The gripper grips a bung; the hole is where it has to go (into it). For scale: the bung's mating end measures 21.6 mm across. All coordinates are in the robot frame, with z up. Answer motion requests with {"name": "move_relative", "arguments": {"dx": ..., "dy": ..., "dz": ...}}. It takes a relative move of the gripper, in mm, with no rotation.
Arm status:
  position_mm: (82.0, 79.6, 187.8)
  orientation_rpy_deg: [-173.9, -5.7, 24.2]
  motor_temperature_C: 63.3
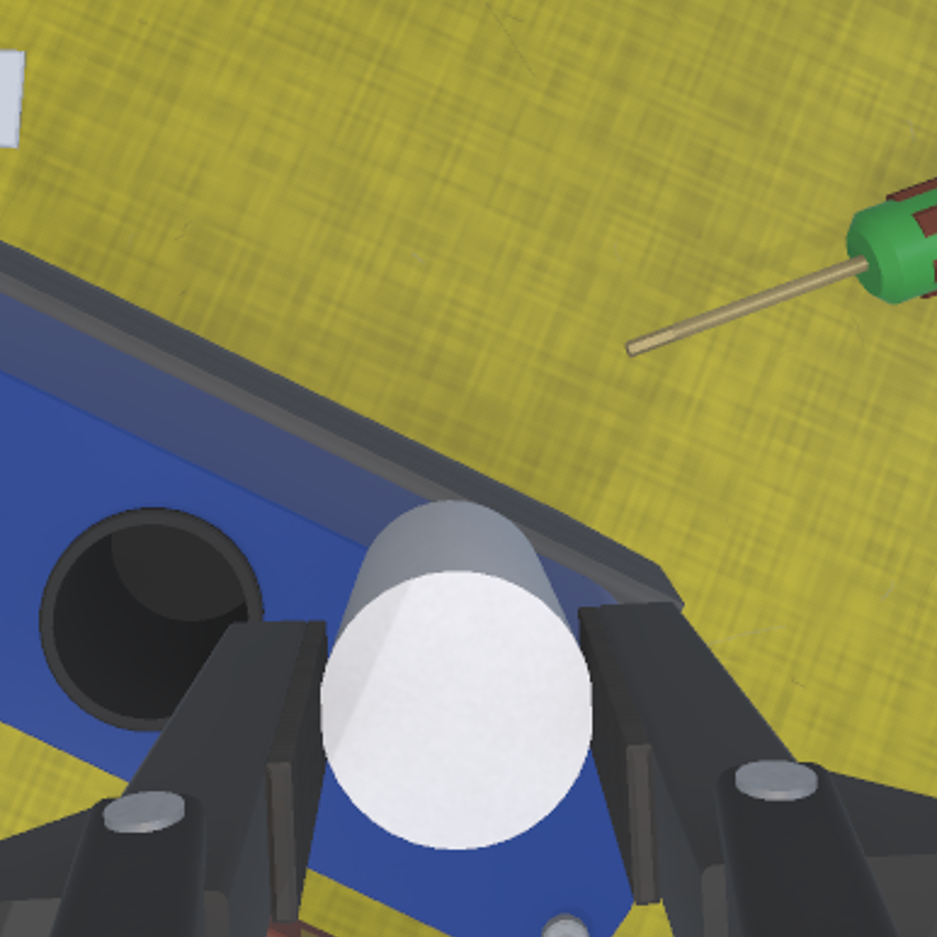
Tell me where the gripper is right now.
(82.0, 79.6, 187.8)
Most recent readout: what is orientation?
[-173.9, -5.7, 24.2]
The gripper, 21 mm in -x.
{"name": "move_relative", "arguments": {"dx": -21.0, "dy": 0.0, "dz": 0.0}}
